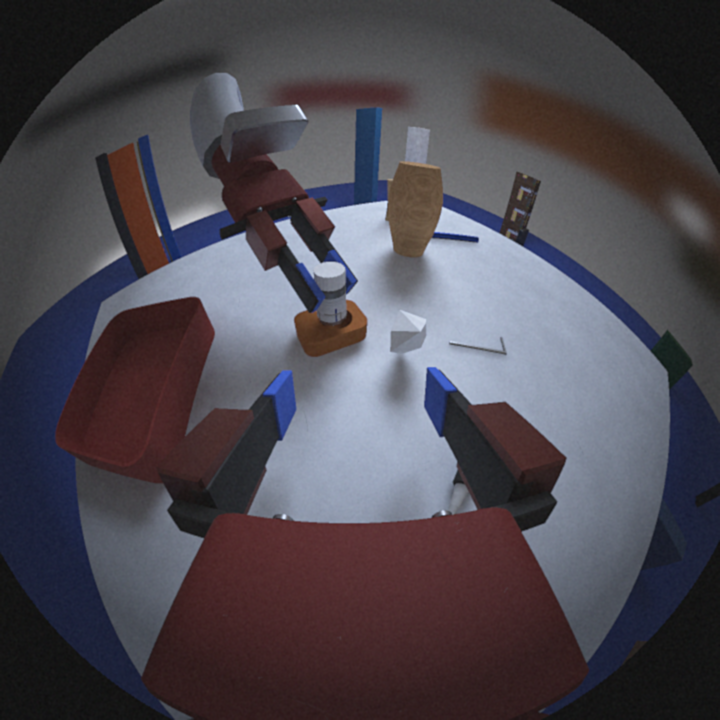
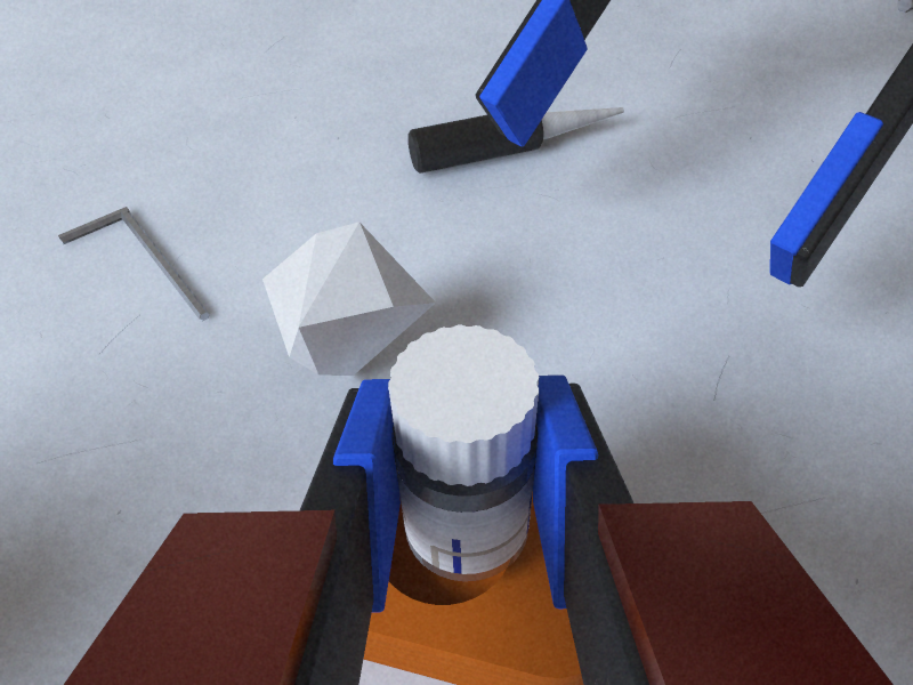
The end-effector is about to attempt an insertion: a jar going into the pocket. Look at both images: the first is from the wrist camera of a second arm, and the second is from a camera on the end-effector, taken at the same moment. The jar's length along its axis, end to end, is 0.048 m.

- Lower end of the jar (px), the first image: (331, 317)
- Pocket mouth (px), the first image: (336, 317)
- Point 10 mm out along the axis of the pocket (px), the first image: (335, 309)
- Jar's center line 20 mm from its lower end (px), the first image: (330, 298)
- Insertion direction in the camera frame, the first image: [-0.02, 0.64, 0.77]
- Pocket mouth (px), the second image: (443, 536)
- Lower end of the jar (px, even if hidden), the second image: (467, 527)
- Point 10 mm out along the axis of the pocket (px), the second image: (442, 512)
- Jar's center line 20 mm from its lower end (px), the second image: (465, 474)
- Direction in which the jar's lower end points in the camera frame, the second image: [0.02, 0.66, 0.75]
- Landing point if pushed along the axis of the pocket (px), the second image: (467, 535)
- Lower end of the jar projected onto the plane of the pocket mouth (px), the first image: (332, 320)
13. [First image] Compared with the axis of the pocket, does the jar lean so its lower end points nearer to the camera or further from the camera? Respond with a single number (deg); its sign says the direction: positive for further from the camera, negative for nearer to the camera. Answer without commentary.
0
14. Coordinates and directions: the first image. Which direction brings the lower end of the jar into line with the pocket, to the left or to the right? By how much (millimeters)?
4 mm right
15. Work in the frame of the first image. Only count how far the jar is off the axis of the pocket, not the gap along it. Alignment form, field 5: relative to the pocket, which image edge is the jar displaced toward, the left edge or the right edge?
Left edge
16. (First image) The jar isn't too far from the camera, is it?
No, it isn't.
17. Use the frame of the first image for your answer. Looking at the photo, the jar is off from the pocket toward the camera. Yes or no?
Yes
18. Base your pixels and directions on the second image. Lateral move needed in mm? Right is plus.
-5 mm
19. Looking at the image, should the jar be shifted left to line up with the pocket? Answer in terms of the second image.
Yes
